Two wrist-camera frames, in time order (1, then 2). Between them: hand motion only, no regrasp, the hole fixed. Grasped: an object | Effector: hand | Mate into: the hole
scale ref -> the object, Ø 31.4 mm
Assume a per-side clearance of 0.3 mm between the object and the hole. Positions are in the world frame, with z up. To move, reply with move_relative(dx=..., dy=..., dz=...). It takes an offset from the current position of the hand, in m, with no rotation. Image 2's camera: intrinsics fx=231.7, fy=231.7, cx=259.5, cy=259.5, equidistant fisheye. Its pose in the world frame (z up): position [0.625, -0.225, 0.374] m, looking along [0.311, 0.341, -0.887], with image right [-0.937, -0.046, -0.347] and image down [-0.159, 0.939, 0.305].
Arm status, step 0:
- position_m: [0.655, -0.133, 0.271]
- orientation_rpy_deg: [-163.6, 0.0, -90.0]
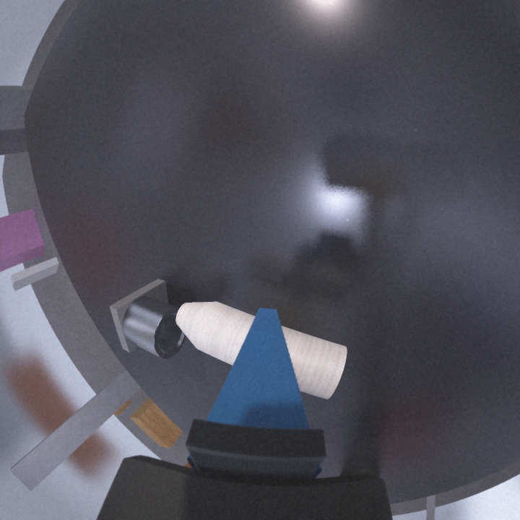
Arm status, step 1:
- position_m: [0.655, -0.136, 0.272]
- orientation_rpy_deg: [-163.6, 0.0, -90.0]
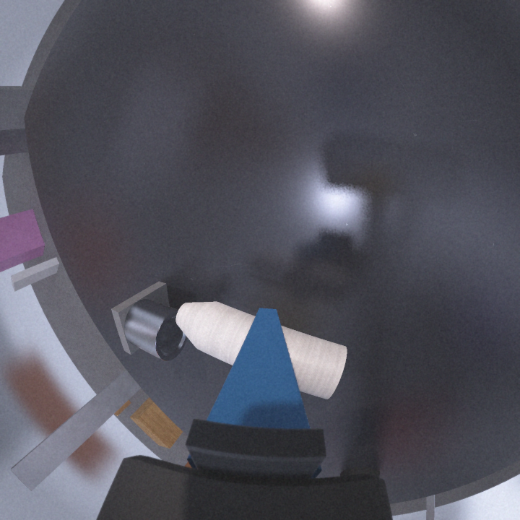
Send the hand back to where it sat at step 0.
move_relative(dx=0.000, dy=0.003, dz=-0.001)
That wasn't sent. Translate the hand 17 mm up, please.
move_relative(dx=0.000, dy=0.000, dz=0.017)
